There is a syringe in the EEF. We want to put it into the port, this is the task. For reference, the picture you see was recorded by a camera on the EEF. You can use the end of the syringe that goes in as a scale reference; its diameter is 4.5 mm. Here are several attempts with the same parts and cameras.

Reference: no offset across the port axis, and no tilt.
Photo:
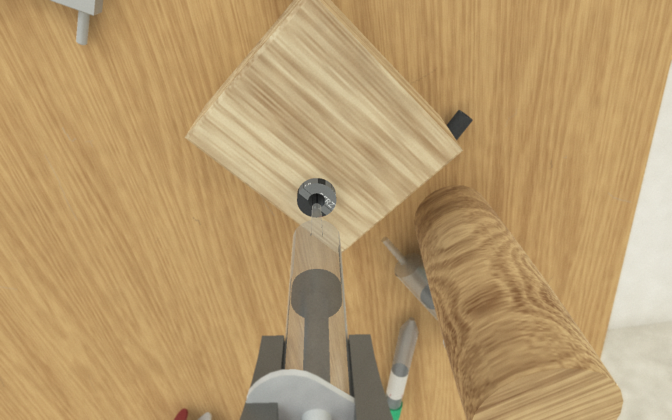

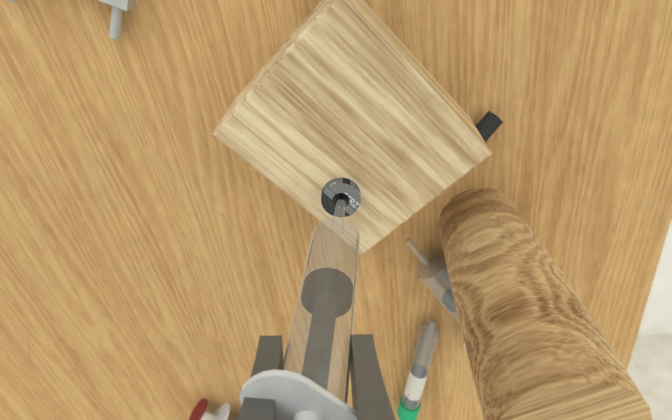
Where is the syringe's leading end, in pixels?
[341, 203]

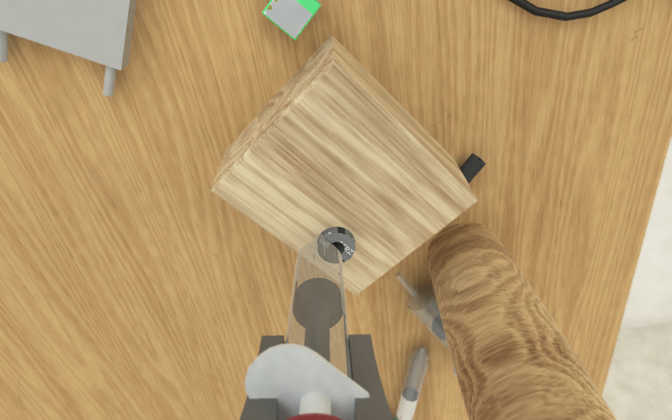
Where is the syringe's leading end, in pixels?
[320, 237]

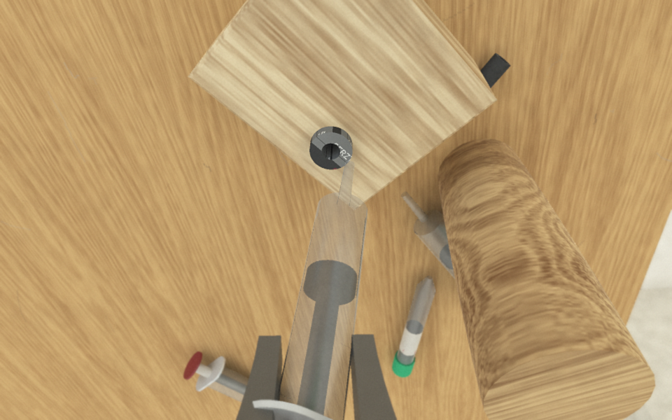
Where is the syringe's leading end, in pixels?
[349, 164]

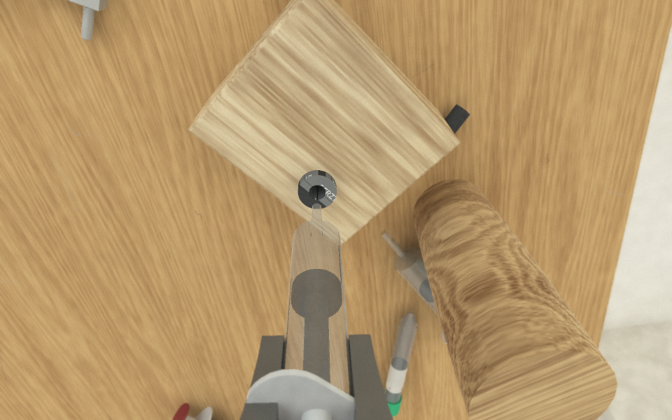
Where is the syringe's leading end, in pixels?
[316, 207]

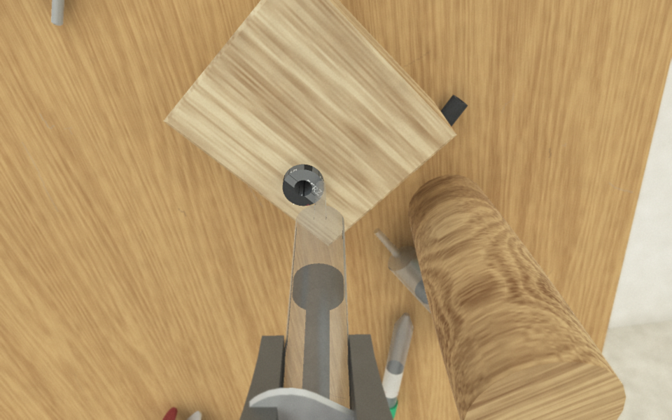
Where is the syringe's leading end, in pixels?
[321, 184]

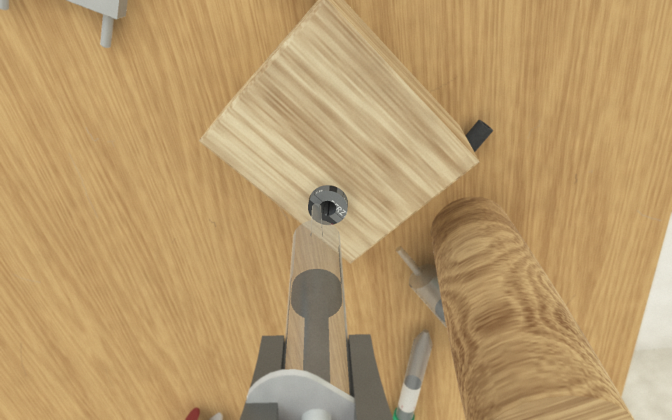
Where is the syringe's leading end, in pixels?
[316, 207]

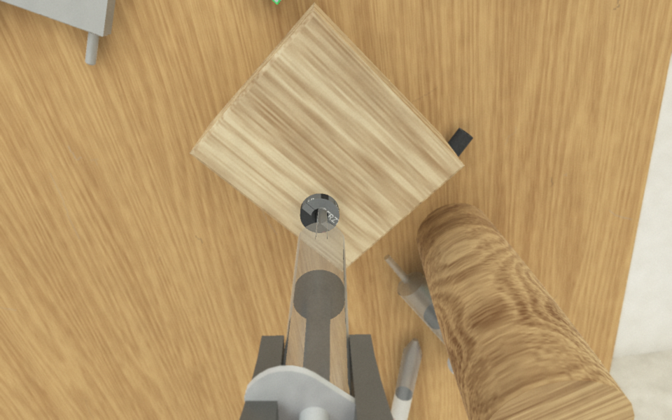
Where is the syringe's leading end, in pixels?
[322, 210]
